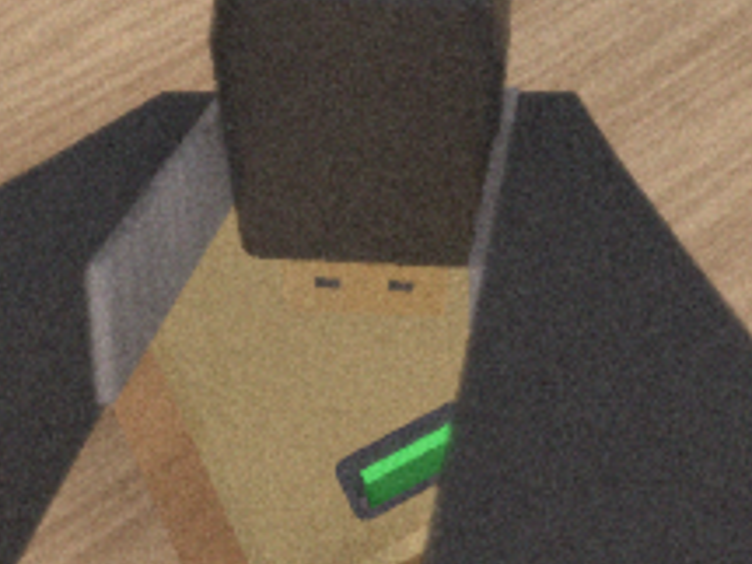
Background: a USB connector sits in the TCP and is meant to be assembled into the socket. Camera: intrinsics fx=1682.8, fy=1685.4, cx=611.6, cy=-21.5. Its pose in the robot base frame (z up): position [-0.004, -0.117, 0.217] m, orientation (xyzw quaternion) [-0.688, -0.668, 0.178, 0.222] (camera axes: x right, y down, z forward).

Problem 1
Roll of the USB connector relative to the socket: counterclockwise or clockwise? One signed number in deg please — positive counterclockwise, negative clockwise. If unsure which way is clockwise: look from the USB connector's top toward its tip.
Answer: -30.3
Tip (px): [367, 287]
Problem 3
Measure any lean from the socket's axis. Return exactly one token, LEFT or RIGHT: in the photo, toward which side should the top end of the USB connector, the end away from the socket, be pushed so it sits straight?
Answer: LEFT
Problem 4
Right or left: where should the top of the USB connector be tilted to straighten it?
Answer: left
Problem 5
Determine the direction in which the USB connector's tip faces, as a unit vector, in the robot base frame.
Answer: [0.02, -0.06, -1.00]
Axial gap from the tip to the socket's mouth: 41.6 mm
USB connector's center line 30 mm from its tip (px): [364, 91]
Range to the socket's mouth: 17.2 cm
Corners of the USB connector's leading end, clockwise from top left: [292, 257], [447, 264], [443, 318], [285, 311]
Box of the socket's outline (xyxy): [343, 408, 479, 512]
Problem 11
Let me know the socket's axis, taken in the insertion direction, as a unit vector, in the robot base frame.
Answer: [0.00, 0.00, -1.00]
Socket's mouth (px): [411, 459]
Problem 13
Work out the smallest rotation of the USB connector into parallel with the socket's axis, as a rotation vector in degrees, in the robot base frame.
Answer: [4, 1, 0]
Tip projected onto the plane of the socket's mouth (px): [397, 453]
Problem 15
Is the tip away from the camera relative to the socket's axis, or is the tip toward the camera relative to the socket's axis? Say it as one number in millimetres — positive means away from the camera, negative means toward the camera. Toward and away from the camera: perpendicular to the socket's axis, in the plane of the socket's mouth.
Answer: 0.9
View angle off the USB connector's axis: 23.8 degrees
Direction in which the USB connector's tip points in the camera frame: [-0.11, 0.56, 0.82]
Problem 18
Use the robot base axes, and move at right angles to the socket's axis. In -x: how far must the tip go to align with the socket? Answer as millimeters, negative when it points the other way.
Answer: -0.6
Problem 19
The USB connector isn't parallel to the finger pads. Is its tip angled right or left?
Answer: Left
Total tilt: 3.7 degrees
